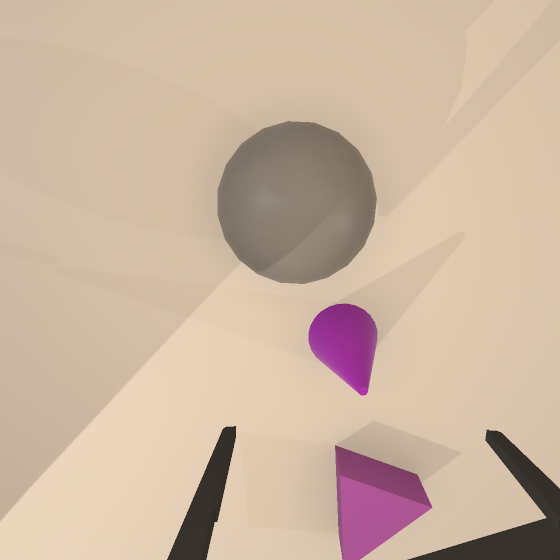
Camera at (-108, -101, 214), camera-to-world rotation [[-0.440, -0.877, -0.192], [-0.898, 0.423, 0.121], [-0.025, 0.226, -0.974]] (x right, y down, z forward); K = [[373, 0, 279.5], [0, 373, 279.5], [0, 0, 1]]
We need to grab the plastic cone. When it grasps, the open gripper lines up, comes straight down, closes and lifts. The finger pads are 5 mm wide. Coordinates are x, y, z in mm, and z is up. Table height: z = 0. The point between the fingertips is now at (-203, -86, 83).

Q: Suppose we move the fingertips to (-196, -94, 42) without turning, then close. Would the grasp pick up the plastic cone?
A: Yes

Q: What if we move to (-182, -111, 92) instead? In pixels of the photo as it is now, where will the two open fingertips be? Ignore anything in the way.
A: (267, 372) and (548, 375)

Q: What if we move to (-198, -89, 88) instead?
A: (234, 426) and (495, 430)

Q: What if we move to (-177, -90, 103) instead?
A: (200, 400) and (499, 404)

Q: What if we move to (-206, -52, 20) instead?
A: (202, 389) and (373, 391)

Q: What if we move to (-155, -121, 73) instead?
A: (261, 282) and (516, 284)

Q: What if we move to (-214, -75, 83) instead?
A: (223, 462) and (467, 466)

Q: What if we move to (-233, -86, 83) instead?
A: (269, 489) and (510, 493)
